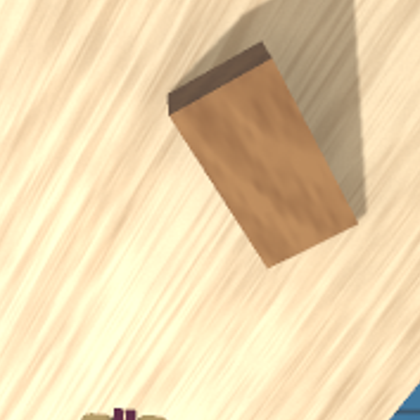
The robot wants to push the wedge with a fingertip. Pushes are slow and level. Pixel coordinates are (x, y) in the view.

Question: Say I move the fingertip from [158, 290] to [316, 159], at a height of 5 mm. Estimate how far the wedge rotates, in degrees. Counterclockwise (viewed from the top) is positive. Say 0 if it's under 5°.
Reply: 54
